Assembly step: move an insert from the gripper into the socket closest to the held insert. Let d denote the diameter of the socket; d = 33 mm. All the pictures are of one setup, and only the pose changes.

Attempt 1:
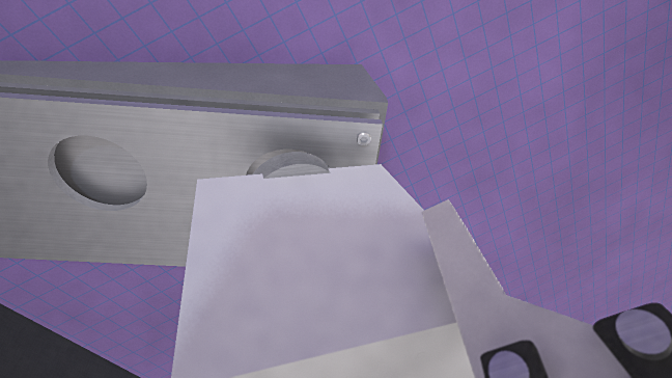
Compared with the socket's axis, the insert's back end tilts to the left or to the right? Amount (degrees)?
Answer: right, 14°
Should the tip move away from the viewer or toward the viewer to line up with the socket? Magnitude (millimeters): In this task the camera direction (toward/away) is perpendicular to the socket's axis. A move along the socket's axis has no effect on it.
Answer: away, 6.1 mm
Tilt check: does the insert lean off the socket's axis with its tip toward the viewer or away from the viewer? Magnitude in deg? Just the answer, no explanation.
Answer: away, 12°
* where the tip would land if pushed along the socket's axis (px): [293, 174]
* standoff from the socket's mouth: 9.5 mm

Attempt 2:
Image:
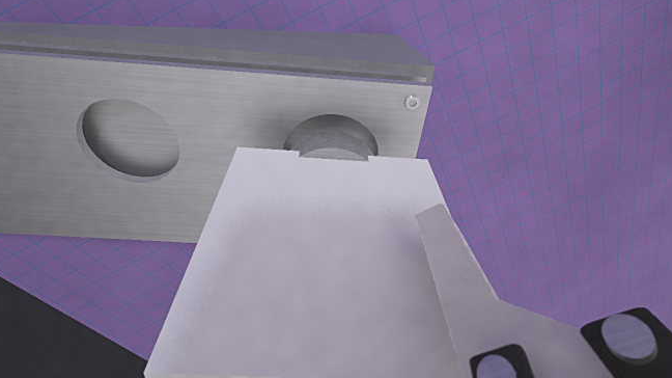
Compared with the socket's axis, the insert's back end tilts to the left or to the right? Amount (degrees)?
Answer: 0°
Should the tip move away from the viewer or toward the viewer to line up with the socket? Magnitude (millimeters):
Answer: 0.0 mm
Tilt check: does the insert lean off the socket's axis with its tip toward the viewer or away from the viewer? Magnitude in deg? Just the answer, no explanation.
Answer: 0°
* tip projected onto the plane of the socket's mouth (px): [330, 156]
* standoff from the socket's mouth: 7.1 mm

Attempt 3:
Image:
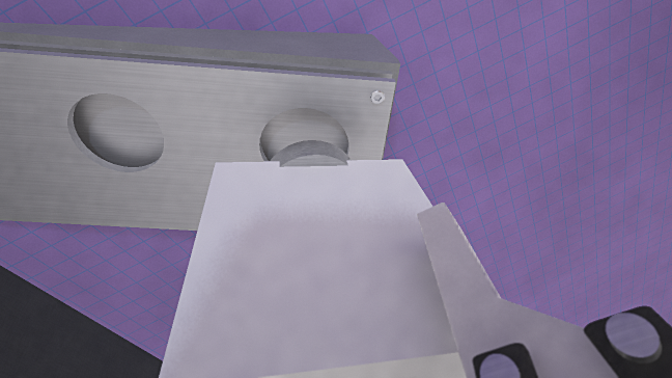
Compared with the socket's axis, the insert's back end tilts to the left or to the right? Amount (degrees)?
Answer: right, 8°
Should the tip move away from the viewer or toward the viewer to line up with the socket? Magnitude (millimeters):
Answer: toward, 0.6 mm
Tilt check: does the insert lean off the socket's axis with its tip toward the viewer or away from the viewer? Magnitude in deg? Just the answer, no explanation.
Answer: away, 5°
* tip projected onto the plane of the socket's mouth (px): [311, 149]
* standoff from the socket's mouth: 16.9 mm

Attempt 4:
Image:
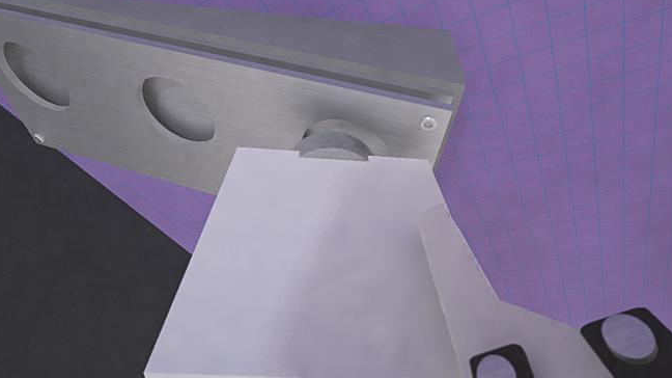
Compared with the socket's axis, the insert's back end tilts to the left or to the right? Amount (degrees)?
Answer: right, 14°
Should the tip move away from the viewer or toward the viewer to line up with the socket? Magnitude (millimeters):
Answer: away, 2.2 mm
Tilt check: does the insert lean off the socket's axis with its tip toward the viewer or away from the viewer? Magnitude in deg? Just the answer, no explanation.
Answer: away, 14°
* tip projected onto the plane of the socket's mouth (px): [338, 149]
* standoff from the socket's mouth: 9.5 mm

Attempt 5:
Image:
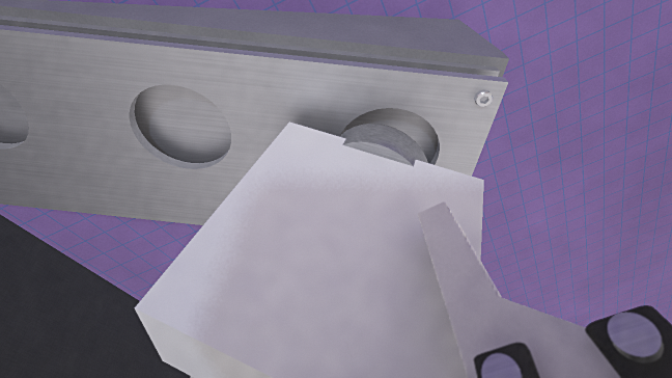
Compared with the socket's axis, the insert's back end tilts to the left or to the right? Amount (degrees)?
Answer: left, 17°
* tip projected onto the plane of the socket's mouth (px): [379, 151]
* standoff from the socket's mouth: 5.1 mm

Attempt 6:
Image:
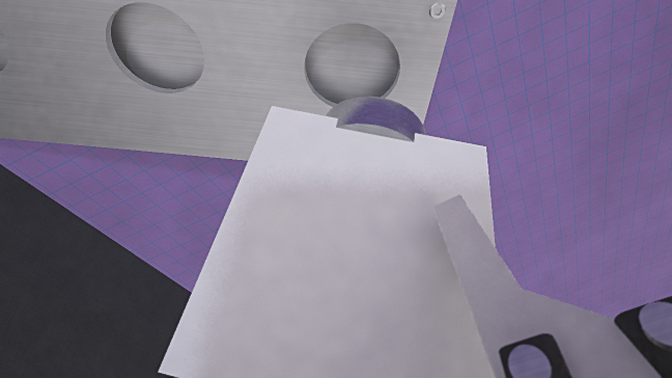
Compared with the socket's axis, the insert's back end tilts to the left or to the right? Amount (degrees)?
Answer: left, 11°
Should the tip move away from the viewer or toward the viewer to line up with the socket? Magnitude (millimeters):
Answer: toward, 7.6 mm
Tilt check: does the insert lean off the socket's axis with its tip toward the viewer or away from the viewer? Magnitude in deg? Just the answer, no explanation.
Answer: toward, 15°
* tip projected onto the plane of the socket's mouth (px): [369, 88]
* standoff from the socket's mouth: 25.5 mm
